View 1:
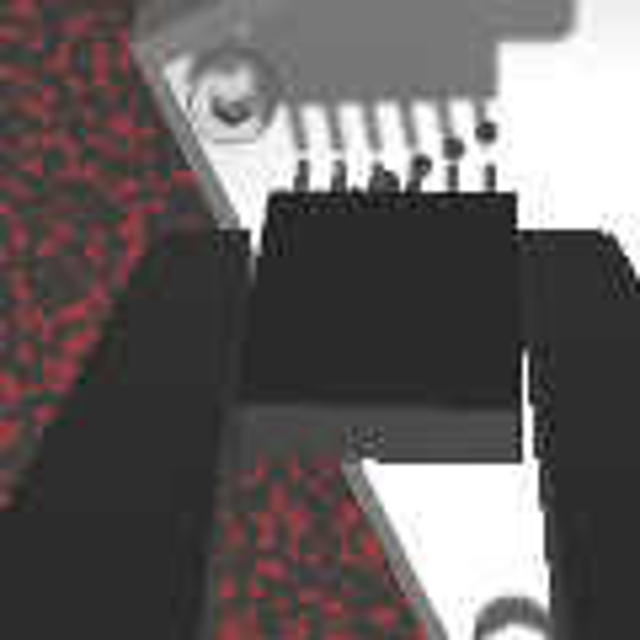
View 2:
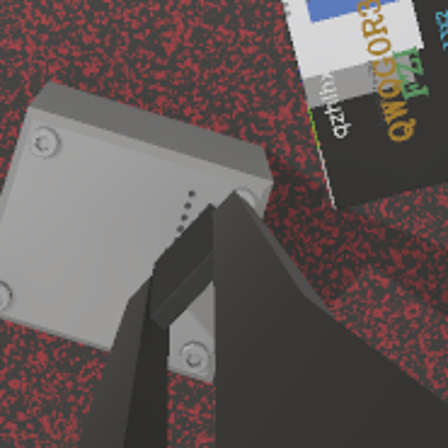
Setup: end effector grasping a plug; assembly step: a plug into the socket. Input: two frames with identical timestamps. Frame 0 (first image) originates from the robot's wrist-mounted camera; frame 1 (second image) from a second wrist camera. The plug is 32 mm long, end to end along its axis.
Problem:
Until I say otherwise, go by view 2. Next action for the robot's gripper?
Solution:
Tilt the plug's rear end 2 deg farther from the camera, pivoting on its tip. Turn it 27 deg counterclockwise, as seen from its rear end. Shift the plug 1.1 mm left. Then push it straight in.
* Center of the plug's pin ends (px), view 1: (396, 168)
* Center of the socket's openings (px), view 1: (404, 174)
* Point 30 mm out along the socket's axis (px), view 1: (408, 413)
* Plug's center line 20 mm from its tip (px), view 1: (385, 323)
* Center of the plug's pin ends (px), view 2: (188, 227)
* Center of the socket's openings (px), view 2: (182, 223)
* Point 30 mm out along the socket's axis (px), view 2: (181, 288)
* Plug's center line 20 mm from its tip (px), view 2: (189, 264)
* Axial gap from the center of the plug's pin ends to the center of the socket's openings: 1.4 mm
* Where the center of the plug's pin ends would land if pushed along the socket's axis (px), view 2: (188, 225)
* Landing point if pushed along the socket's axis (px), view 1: (396, 159)
